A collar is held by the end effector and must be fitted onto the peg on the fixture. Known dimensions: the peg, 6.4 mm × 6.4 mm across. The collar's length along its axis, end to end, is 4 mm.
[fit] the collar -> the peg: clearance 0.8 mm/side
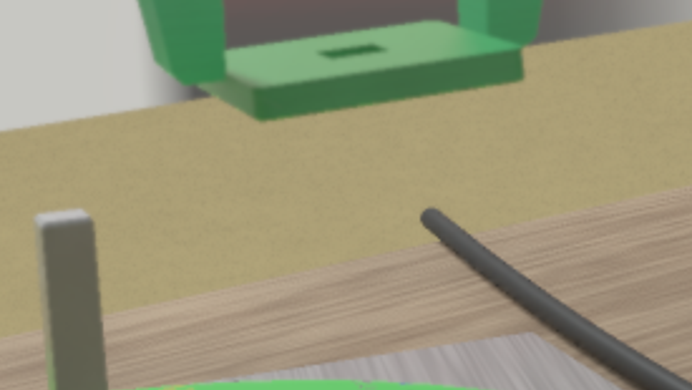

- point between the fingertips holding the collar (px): (348, 62)
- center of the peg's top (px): (63, 215)
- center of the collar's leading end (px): (355, 83)

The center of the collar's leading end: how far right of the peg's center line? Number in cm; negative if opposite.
3.76

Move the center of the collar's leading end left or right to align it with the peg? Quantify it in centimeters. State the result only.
3.76 cm left

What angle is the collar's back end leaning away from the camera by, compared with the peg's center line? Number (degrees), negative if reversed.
-0.5
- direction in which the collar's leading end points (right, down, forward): [0.09, 0.98, 0.16]

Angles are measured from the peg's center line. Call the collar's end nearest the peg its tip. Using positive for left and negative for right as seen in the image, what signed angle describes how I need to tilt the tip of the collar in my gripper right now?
2.4°

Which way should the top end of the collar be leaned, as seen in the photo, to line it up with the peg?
Right
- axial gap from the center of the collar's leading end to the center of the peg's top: 1.22 cm

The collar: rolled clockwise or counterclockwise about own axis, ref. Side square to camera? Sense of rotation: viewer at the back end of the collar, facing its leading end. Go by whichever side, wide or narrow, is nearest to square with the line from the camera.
counterclockwise
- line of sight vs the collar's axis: 80.8 degrees

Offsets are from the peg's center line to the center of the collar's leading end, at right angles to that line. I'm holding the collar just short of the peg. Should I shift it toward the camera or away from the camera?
I should shift it toward the camera.

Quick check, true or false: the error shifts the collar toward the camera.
False
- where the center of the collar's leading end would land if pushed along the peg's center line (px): (361, 176)
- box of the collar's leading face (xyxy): [194, 50, 529, 123]
